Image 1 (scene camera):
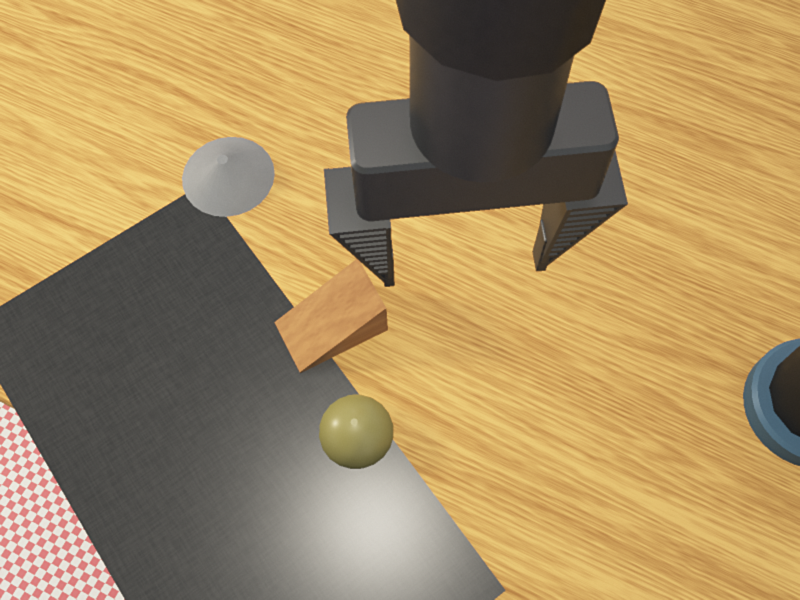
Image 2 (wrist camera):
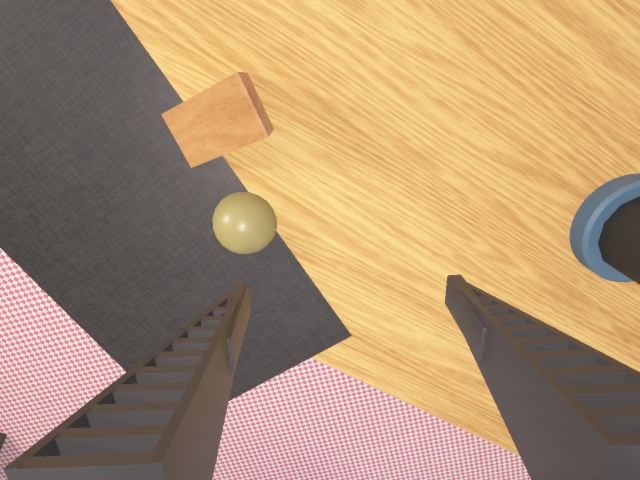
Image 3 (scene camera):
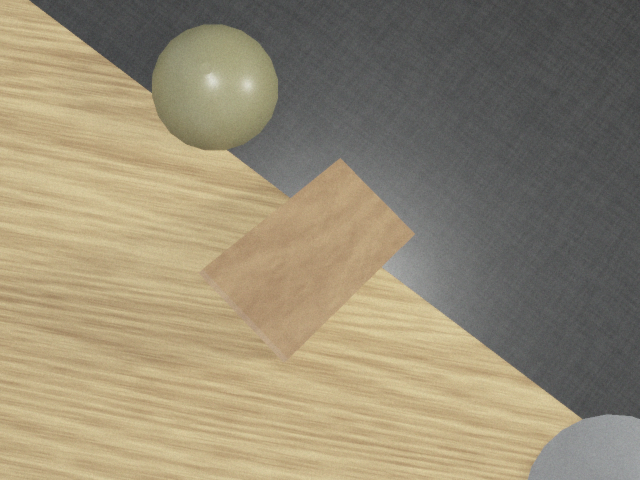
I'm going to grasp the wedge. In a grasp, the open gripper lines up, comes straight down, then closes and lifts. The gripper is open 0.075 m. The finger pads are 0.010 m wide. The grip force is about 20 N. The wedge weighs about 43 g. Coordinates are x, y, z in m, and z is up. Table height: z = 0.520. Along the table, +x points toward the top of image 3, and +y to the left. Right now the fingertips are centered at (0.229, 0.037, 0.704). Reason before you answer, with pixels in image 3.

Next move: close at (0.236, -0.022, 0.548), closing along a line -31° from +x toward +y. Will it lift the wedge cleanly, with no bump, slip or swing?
Open fingertips: (164, 282) and (271, 114)
Their height above the table: 0.028 m
Way in: clear.
Between the pads: nothing. They close 0.006 m to the side of it.
Answer: No.
